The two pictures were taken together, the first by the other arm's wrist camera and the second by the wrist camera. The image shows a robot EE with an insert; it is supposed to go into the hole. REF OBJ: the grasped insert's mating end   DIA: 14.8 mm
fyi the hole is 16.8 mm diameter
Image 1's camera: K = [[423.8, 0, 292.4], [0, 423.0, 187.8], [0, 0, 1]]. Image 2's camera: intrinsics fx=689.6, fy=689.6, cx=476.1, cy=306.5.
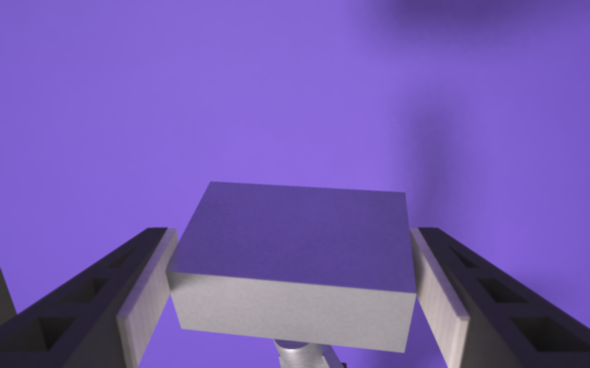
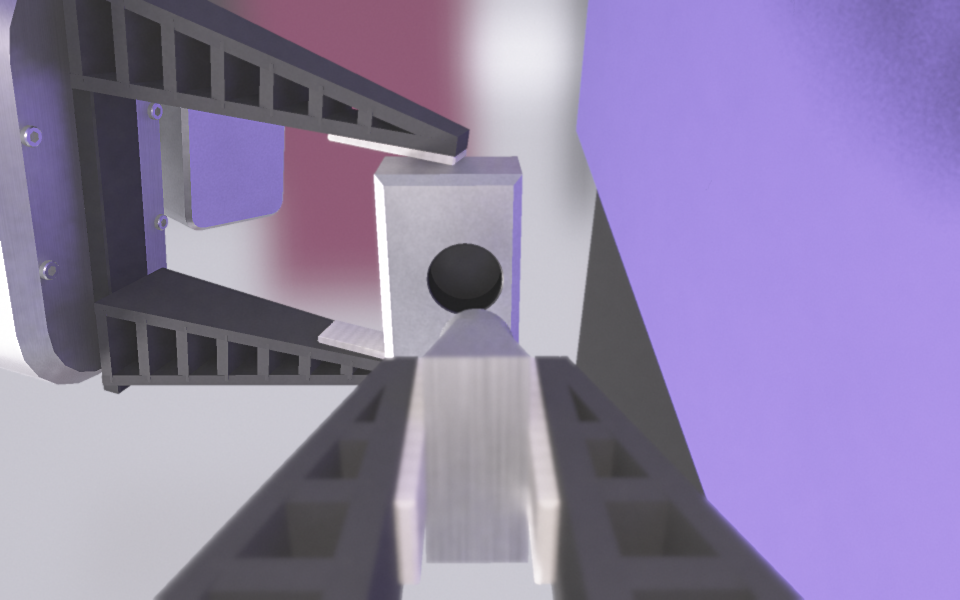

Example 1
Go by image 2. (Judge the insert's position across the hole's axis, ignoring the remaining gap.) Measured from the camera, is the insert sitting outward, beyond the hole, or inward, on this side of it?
Outward
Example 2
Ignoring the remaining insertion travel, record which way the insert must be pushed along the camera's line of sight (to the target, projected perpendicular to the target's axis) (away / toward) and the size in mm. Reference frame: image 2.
Toward, 4.0 mm
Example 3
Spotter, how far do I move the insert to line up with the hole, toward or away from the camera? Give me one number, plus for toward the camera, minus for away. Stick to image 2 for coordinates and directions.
+4.0 mm
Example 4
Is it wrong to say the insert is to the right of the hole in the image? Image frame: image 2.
No
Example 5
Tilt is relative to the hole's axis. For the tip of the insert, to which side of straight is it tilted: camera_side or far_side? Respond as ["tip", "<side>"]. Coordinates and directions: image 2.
["tip", "far_side"]
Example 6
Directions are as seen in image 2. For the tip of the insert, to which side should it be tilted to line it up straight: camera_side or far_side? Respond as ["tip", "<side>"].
["tip", "camera_side"]
